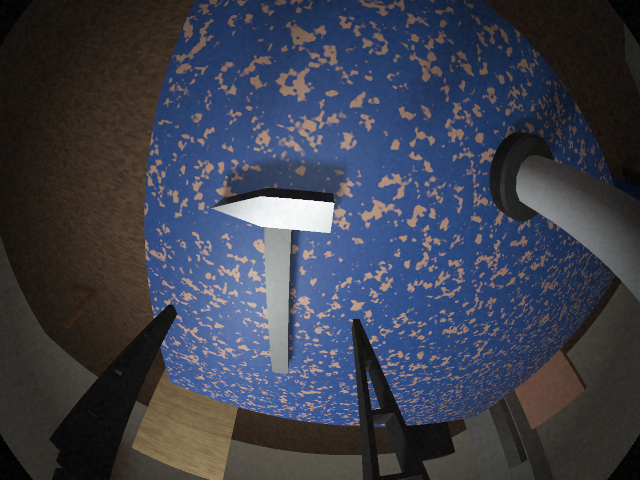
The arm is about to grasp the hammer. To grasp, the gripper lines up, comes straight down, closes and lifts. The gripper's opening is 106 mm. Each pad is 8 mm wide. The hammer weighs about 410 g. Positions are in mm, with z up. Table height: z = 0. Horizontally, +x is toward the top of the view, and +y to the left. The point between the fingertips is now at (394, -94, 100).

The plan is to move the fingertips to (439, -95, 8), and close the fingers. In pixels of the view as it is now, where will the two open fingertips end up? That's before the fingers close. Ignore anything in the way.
(216, 192) and (344, 192)

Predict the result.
A finger catches its edge, and pushes it aside.
